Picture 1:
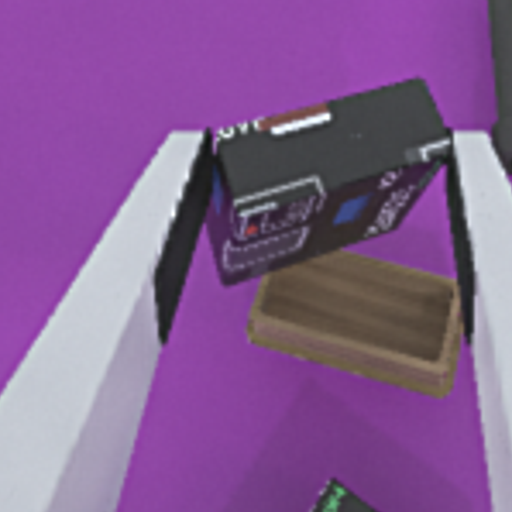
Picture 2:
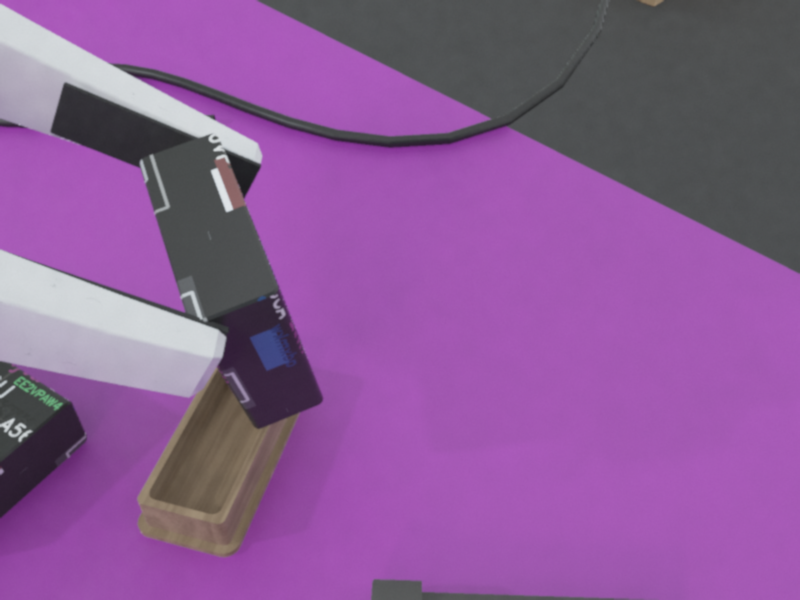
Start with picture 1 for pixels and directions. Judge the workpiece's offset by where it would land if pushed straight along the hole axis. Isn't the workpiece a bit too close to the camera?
No
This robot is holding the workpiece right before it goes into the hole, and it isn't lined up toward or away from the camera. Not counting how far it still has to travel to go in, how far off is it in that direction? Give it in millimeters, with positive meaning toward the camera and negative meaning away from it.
-12.5 mm
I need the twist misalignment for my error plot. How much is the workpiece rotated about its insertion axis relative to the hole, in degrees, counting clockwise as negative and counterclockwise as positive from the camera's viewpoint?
37°
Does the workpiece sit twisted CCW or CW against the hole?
It sits twisted 37° CCW.
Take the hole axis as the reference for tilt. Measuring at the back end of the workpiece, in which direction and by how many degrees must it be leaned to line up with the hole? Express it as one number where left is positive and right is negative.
+12°
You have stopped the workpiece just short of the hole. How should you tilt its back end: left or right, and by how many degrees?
Left, 12°
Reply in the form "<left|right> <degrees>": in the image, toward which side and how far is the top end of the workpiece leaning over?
right 12
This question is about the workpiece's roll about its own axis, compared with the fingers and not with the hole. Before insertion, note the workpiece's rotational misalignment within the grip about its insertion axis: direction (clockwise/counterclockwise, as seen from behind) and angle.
Counterclockwise, 21°
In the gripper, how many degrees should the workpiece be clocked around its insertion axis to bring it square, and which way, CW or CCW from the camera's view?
21° CW
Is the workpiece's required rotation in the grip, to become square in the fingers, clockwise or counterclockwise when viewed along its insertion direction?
Clockwise
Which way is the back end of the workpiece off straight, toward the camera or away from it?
Toward the camera, by 8°.
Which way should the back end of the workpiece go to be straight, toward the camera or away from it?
Away from the camera, by 8°.
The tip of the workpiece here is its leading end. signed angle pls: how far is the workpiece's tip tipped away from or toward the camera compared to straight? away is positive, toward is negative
+8°
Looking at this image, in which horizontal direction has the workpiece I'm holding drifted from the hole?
To the left.
